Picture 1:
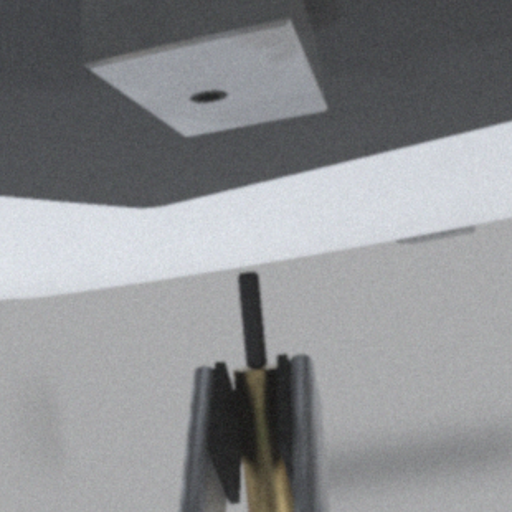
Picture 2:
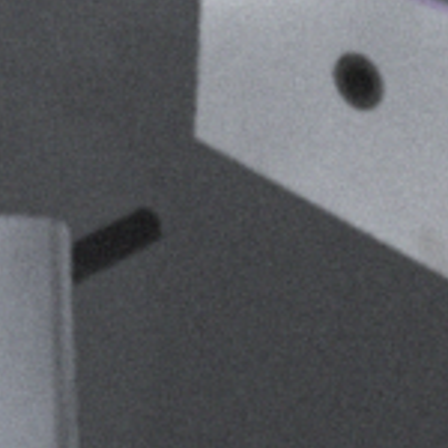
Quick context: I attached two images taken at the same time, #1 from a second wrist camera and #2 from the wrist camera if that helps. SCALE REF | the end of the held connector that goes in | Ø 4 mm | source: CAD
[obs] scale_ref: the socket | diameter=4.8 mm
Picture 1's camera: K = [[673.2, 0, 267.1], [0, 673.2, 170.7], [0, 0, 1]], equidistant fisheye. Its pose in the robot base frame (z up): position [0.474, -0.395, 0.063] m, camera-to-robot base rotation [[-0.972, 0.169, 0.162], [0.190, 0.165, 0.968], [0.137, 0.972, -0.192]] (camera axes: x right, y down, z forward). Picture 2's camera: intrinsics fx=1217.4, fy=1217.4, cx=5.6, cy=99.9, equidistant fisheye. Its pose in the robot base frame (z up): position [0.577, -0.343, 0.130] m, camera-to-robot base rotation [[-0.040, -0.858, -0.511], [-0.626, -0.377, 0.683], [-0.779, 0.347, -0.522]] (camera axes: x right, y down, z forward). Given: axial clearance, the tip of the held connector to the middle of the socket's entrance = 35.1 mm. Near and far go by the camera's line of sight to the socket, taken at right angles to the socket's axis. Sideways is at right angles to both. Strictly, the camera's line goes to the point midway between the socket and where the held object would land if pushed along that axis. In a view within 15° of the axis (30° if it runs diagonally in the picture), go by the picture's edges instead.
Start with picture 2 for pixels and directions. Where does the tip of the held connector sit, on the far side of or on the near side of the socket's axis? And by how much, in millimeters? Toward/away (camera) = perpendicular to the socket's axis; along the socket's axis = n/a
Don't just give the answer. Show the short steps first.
Picture 2: tip at (152, 222), socket at (358, 81)
Picture 1: tip at (247, 272), socket at (208, 96)
Let g be the gap along the axis, d the offset away from picture 2's camera, and s the offset downward in picture 2
s ≈ 2.3 mm
In picture 2 it looks 25.7 mm out along the axis: 0.69 g + 0.73 d - 0.01 s = 25.7
In picture 1 it looks 3.1 mm across the axis (right is positive): 0.86 d + 0.5 s = 3.1
Solving: g = 34.9 mm, d = 2.3 mm
So: far side, 2.3 mm
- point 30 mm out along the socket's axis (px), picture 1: (227, 247)
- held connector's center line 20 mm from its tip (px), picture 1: (258, 378)
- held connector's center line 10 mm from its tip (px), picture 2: (81, 260)
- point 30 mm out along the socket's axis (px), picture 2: (187, 178)
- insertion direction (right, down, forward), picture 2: [0.78, -0.35, 0.52]
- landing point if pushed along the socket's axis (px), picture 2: (356, 105)
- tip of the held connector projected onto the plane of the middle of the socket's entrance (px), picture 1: (224, 93)
